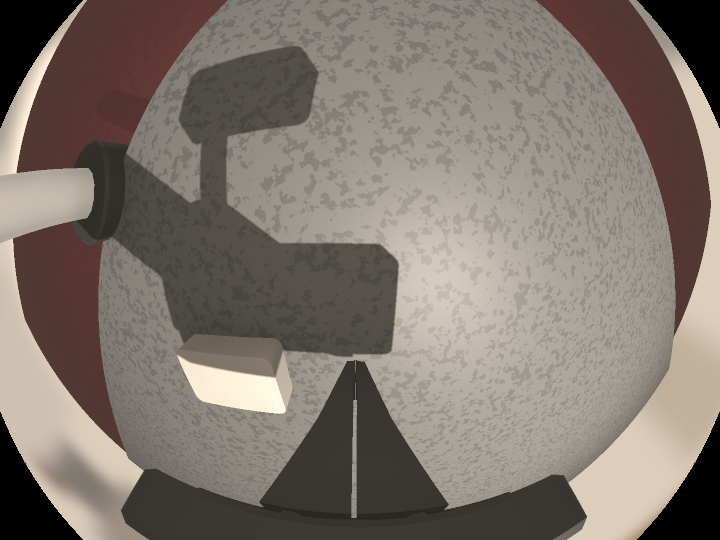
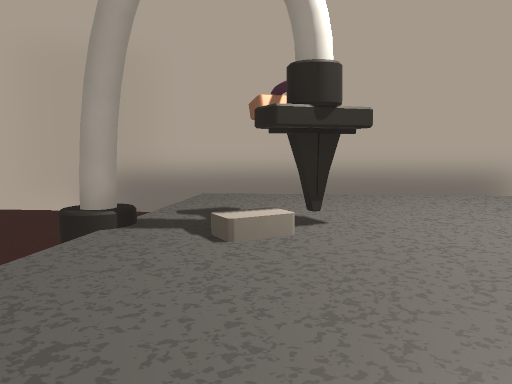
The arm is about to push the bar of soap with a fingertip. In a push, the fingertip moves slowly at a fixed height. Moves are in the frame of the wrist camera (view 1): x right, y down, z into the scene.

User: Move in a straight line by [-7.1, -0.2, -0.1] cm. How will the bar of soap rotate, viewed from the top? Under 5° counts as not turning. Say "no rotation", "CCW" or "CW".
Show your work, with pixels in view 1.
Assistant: The push goes from [355, 369] to [244, 360].
In view 1, it goes mostly left.
The center of mass is at [233, 373]. Projected to the push's height, it's at [231, 378].
The push's line passes above the center of mass.
Pushing left, above the center of mass, turns it counterclockwise.
Answer: CCW

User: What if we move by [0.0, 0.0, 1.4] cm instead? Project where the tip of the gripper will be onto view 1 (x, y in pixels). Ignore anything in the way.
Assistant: [355, 360]
